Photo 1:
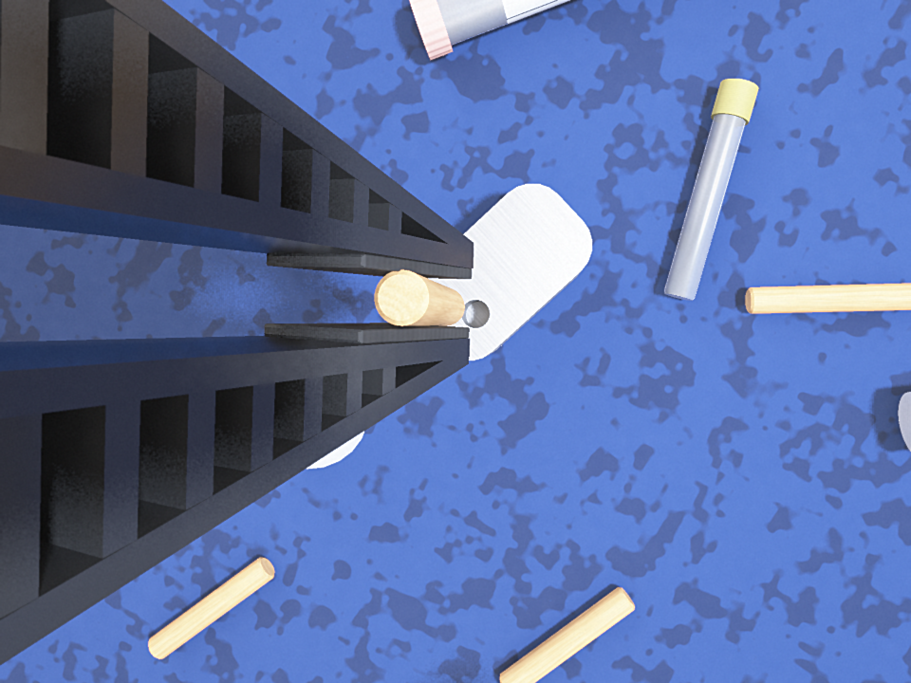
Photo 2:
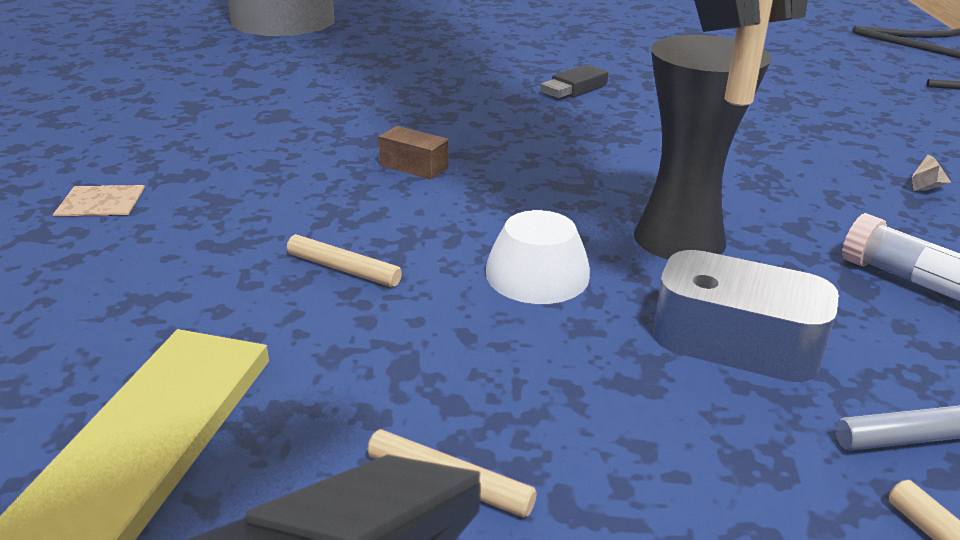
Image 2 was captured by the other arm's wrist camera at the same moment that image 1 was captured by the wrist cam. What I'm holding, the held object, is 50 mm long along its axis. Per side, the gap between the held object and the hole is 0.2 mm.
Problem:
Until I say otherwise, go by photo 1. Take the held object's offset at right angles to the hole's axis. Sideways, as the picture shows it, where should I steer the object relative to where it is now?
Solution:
Further right
